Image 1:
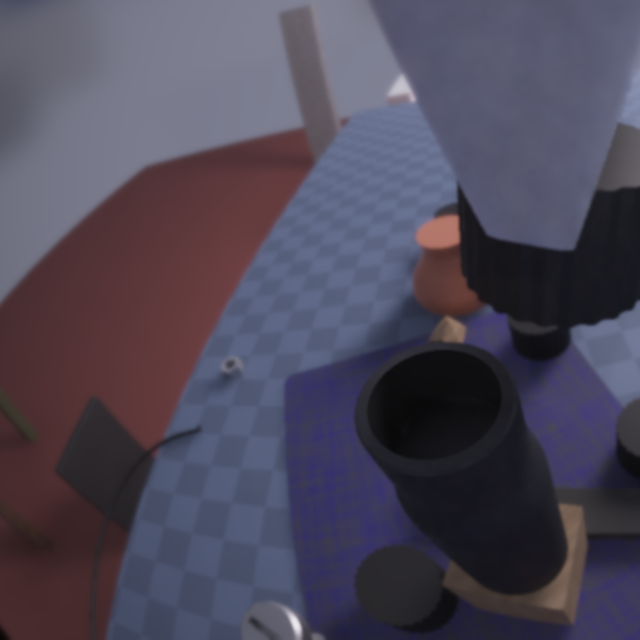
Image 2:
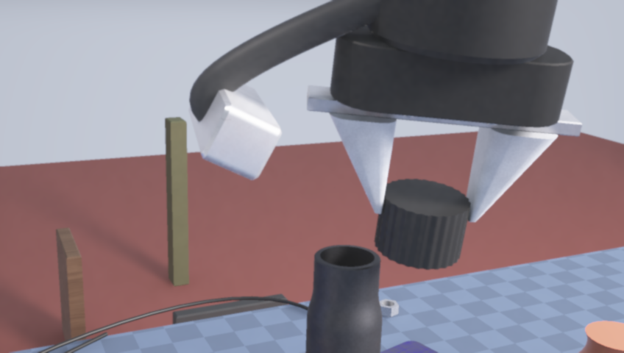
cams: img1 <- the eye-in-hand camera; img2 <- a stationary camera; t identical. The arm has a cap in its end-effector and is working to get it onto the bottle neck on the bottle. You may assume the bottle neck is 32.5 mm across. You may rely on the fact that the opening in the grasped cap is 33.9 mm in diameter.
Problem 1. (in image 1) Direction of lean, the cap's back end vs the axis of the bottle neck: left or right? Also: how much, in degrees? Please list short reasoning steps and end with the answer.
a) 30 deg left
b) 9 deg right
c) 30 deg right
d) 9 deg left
Bottom at [557, 262]
10 mm back along its center line: [560, 220]
If it were straight, that would be at [553, 221]
The difference has a component of 7.5 px right
At about 5.06 px/mm, that's 7.5 / 5.06 = 1.5 mm
Its back end leans asin(1.5 / 10) = 9° that way, so its bottom points left
So: b
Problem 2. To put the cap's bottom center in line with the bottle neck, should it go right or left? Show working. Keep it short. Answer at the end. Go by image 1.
Bottom at [557, 262], bottle neck at [432, 400]
Gap along the axis ≈ 12.4 mm
Pushed straight on, it lands at [562, 306]
Its miss has a component of 149.9 px right
Scale that way ≈ 4.91 px/mm
Offset = 149.9 / 4.91 = 30.5 mm
So: Left
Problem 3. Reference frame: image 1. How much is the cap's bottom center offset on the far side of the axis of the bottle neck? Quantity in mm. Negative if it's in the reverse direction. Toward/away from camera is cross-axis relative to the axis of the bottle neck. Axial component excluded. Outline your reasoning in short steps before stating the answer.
Image 1: bottom at [557, 262], bottle neck at [432, 400]
Image 2: bottom at [416, 247], bottle neck at [347, 256]
Let g be the gap along the axis, d the offset away from image 1's camera, and s the offset to the right in image 1
s ≈ 30.5 mm
In image 1 it looks 14.8 mm out along the axis: 0.64 g + 0.74 d - 0.21 s = 14.8
In image 2 it looks 5.7 mm out along the axis: 0.93 g + 0.2 d - 0.31 s = 5.7
Solving: g = 12.4 mm, d = 17.9 mm
So: +17.9
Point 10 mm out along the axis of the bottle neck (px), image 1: [417, 366]
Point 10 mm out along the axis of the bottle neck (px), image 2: [348, 236]
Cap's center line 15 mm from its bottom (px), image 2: [422, 218]
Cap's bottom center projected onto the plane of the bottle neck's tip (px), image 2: [415, 272]
